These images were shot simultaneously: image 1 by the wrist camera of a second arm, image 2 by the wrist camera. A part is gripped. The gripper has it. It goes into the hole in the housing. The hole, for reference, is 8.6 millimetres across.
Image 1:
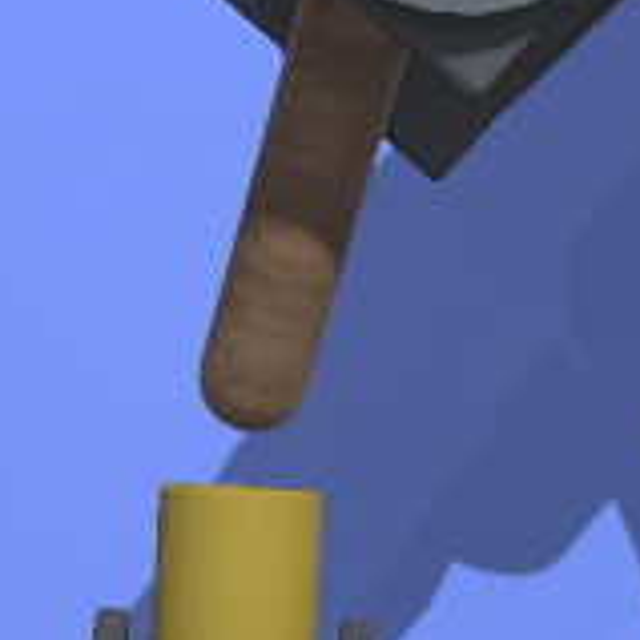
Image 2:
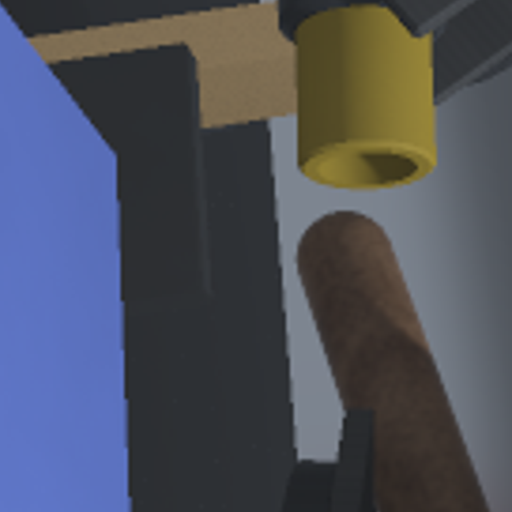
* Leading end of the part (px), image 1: (239, 427)
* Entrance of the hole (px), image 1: (241, 487)
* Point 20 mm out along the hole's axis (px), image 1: (255, 213)
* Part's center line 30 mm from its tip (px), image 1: (352, 30)
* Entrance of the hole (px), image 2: (367, 169)
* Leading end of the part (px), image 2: (331, 220)
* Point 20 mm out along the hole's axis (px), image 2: (375, 395)
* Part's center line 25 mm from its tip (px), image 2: (422, 478)
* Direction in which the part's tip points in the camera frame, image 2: [-0.37, -0.81, 0.45]
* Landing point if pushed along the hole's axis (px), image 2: (330, 172)
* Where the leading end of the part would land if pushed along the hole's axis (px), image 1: (236, 486)
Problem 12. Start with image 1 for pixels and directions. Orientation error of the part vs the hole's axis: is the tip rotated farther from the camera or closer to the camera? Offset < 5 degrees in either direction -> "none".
Farther
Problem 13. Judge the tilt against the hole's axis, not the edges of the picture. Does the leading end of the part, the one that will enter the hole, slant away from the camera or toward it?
away
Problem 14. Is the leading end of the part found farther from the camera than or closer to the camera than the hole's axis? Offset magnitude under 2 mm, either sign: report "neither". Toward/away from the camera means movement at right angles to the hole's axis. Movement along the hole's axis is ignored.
Farther
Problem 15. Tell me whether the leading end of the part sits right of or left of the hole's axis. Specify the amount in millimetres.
Left, 0.4 mm
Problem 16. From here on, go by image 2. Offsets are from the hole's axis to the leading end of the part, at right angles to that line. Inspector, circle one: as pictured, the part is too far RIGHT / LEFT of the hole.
Left
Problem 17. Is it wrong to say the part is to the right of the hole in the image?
Yes
